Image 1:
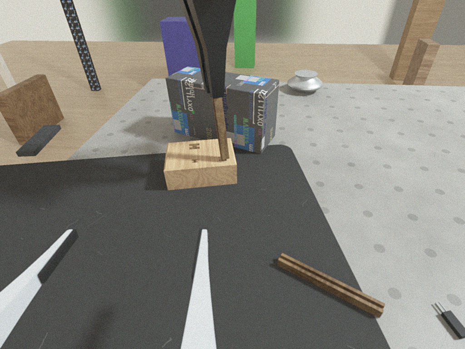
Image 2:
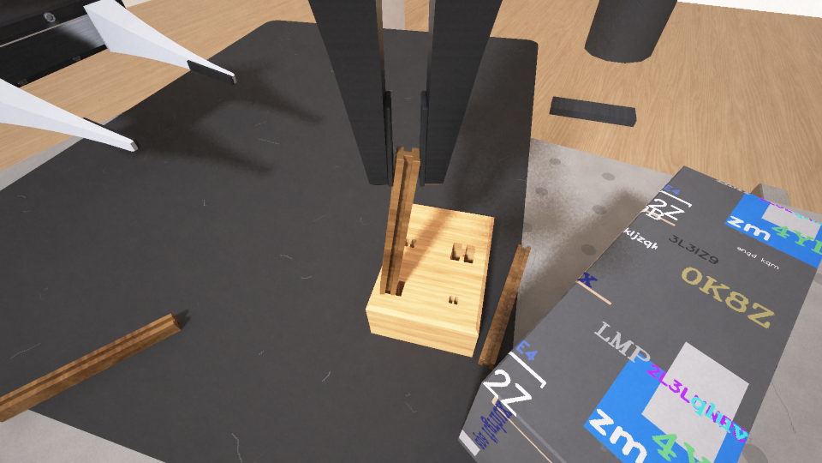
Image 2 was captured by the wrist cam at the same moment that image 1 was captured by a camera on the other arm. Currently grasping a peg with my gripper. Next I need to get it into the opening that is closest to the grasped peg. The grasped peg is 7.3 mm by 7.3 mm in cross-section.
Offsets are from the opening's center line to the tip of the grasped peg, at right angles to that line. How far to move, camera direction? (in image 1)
2.5 mm away from the camera.

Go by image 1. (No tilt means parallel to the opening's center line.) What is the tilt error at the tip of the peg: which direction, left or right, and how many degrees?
Right, 4.3°

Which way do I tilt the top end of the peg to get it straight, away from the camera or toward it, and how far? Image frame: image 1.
Toward the camera, 8.0 degrees

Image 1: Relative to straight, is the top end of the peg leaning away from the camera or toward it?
It leans 8.0 degrees away from the camera.

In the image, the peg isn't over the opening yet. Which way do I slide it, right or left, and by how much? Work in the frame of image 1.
Left, 2.8 mm

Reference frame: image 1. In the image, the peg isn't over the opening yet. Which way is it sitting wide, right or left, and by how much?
Right, 2.8 mm

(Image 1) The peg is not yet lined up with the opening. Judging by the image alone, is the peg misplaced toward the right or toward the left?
Toward the right

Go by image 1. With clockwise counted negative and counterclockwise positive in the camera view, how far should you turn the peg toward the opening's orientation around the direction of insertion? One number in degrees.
-15.2°
